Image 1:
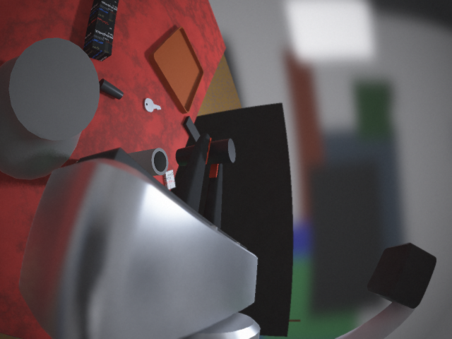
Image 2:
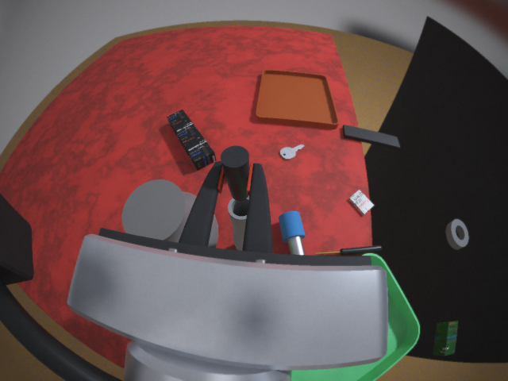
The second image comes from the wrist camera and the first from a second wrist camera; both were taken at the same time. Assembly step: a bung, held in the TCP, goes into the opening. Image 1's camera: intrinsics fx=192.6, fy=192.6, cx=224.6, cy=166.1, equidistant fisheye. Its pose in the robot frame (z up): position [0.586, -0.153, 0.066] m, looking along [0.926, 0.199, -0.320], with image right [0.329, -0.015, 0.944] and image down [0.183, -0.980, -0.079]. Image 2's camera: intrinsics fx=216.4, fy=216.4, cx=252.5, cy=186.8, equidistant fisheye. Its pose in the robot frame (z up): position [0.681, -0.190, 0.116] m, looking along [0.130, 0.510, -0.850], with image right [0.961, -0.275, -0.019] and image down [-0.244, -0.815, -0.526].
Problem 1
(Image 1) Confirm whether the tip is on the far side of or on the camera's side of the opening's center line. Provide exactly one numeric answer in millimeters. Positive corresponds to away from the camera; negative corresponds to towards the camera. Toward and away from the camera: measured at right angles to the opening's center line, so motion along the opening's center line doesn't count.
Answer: 0.9
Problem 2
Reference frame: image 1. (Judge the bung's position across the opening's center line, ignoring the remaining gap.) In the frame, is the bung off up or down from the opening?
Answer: up
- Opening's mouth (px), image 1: (160, 161)
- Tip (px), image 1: (180, 157)
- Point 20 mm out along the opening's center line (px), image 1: (184, 158)
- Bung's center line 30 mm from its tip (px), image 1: (223, 151)
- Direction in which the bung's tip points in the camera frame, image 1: [-0.94, 0.09, 0.32]
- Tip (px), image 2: (240, 193)
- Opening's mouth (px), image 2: (241, 206)
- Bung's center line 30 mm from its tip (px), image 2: (235, 162)
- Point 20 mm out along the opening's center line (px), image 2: (239, 192)
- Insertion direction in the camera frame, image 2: [0.02, 0.53, 0.85]
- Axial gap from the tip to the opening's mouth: 16.0 mm
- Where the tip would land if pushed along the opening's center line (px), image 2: (241, 204)
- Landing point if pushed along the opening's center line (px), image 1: (161, 159)
